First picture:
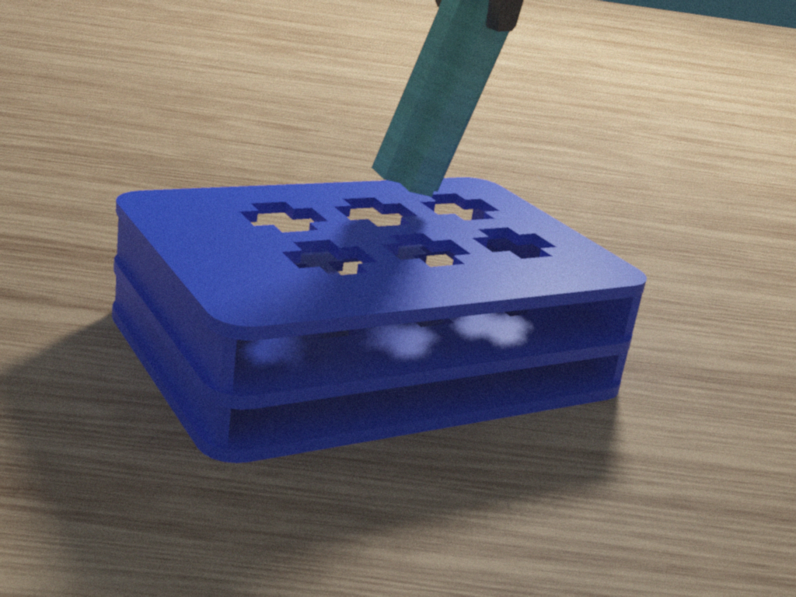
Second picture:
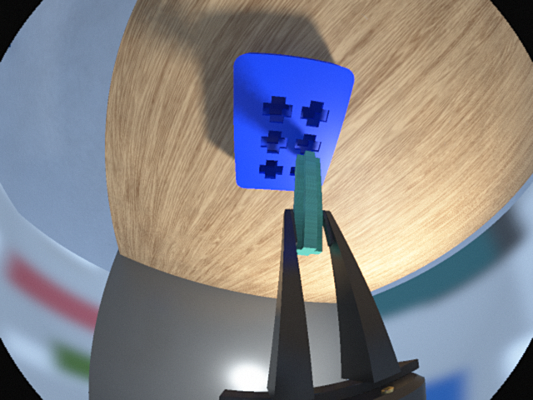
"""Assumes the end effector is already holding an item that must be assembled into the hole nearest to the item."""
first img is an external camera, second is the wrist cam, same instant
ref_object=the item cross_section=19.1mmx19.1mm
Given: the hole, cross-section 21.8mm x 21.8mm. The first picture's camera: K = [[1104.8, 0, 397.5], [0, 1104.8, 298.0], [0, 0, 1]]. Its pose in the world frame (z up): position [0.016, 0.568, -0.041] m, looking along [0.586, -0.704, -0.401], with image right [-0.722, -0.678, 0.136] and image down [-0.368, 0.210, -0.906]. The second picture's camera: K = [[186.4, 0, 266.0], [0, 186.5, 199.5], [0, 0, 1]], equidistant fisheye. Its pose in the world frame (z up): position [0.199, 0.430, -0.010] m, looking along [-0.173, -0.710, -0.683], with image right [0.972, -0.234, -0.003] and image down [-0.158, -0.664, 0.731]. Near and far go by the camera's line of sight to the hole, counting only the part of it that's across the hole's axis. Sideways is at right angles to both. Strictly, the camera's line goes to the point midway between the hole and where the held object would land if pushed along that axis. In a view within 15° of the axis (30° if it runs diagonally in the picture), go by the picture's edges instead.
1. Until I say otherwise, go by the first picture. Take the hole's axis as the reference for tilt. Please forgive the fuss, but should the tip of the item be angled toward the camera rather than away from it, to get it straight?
No
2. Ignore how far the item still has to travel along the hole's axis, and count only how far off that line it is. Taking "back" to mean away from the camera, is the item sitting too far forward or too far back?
too far back
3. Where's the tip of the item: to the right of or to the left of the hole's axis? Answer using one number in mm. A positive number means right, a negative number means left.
6.8
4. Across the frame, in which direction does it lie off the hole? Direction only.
right
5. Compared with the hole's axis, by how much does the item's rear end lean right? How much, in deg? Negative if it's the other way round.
15
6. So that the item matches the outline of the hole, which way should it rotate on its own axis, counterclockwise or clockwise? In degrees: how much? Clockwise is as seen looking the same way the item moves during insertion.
0 deg
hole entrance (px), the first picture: [375, 211]
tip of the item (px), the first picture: [404, 179]
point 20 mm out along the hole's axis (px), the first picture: [385, 143]
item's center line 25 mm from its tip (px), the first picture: [439, 99]
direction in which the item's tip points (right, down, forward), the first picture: [-0.39, 0.85, 0.35]
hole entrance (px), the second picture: [307, 145]
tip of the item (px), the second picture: [307, 159]
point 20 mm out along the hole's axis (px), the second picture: [312, 159]
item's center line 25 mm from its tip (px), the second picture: [307, 184]
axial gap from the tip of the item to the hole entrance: 9.2 mm
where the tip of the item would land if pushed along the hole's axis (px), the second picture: [305, 153]
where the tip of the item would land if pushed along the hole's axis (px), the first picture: [400, 210]
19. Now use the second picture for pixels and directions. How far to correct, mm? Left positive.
-3.8 mm
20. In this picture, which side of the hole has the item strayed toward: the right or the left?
It has strayed toward the left.
